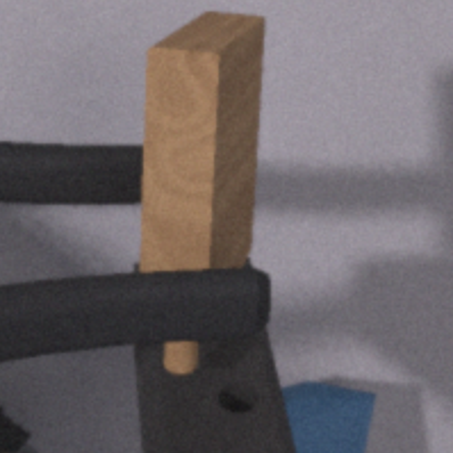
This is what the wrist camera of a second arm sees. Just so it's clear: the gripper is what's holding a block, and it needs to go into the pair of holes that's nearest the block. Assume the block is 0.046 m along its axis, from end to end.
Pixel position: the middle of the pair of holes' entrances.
(230, 354)

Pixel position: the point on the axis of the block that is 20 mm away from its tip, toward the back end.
(203, 210)

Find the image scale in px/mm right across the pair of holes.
6.8

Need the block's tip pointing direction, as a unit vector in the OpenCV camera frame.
[-0.06, 0.96, 0.26]

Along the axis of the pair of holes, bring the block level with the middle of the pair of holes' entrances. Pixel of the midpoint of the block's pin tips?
(196, 354)

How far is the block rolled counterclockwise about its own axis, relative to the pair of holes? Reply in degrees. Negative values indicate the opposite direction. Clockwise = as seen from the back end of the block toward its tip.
-21

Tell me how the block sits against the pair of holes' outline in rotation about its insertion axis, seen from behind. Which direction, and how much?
Clockwise, 21 degrees

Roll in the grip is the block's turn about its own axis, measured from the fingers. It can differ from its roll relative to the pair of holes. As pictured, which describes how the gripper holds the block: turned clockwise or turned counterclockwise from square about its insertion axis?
It's held turned clockwise from square.

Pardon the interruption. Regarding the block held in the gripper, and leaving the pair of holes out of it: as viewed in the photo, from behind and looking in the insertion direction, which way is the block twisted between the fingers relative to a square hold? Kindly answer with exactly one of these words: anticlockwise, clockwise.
clockwise

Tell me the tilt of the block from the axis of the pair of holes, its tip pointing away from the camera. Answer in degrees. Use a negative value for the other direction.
-14

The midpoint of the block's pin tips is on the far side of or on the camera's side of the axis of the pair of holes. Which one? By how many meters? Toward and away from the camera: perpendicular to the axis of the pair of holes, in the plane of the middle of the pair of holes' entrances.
0.0002 m to the camera's side
